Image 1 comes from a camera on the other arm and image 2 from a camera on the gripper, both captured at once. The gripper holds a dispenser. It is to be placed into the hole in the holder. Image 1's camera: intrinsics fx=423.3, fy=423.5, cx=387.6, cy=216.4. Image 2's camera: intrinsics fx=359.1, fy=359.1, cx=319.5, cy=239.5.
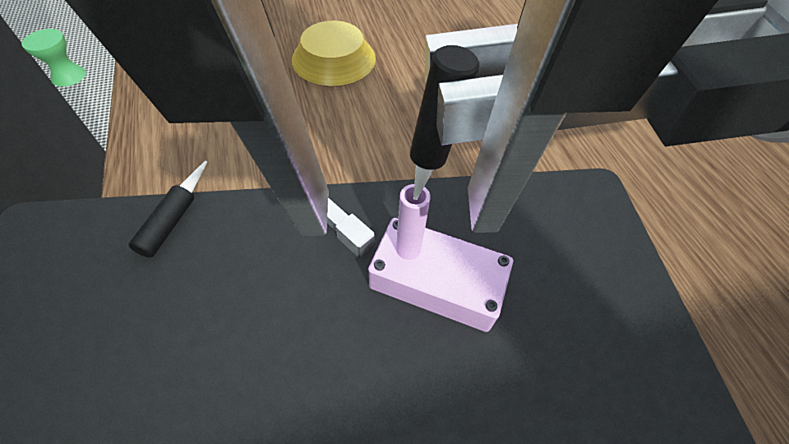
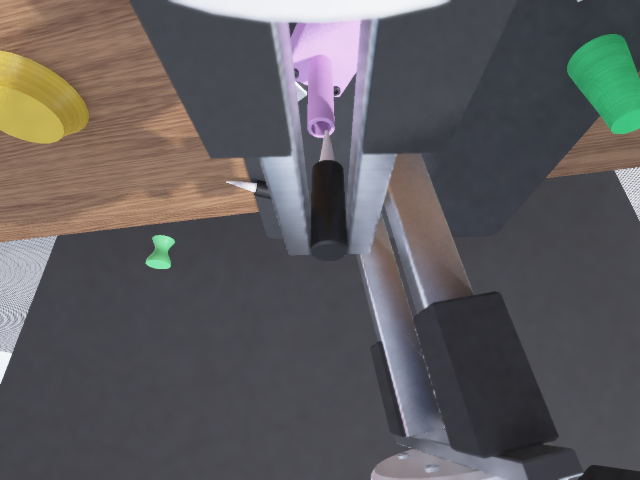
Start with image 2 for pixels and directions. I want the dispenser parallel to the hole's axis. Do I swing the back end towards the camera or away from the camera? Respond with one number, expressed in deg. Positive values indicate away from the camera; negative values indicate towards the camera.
6
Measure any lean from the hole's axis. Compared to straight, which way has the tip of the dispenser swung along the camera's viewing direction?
Away from the camera
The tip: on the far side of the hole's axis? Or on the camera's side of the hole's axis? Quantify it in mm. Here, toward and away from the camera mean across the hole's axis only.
0 mm
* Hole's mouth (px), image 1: (415, 195)
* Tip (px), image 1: (415, 198)
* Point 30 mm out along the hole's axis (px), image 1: (420, 153)
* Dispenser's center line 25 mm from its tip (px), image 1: (425, 163)
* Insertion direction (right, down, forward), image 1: [-0.02, 0.56, 0.83]
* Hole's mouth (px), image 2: (321, 128)
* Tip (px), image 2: (326, 131)
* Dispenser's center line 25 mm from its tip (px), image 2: (327, 164)
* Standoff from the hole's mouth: 2 mm
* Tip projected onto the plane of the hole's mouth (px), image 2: (326, 128)
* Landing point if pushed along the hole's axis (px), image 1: (415, 200)
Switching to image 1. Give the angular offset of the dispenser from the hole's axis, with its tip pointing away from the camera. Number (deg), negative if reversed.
-1
